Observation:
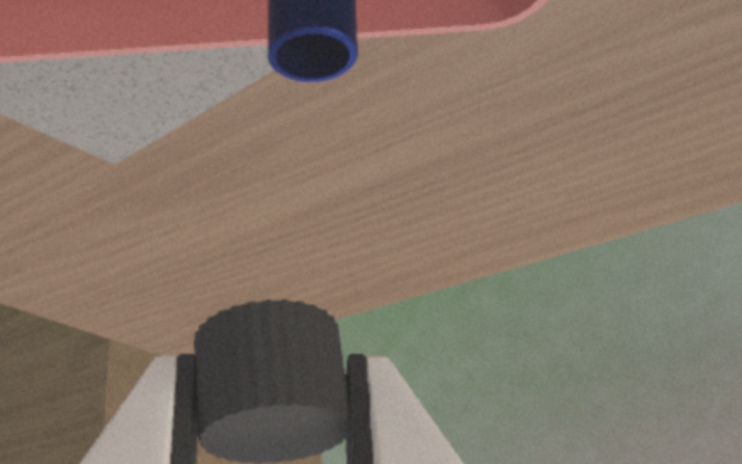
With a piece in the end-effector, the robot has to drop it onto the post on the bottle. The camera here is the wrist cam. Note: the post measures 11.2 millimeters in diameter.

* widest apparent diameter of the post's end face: 91 px
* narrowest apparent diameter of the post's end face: 55 px
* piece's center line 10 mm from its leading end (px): [273, 408]
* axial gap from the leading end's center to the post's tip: 30.8 mm
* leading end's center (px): [266, 335]
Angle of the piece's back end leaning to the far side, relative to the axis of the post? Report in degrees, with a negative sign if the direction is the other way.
-8
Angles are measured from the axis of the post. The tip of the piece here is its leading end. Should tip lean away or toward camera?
toward
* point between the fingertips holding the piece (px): [271, 373]
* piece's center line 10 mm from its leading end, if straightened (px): [266, 412]
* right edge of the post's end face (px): [358, 56]
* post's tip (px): [312, 57]
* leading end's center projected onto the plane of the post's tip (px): [266, 124]
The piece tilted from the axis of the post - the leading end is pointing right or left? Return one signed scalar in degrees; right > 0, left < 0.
-5
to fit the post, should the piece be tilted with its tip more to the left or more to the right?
right
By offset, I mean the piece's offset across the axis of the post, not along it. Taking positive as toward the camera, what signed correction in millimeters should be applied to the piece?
+15.2 mm
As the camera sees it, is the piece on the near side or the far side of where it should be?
the far side
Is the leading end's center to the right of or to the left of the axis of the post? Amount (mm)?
6.0 mm left
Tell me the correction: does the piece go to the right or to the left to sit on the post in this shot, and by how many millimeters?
To the right, 6.0 millimeters
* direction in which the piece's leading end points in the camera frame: [-0.08, -0.87, 0.49]
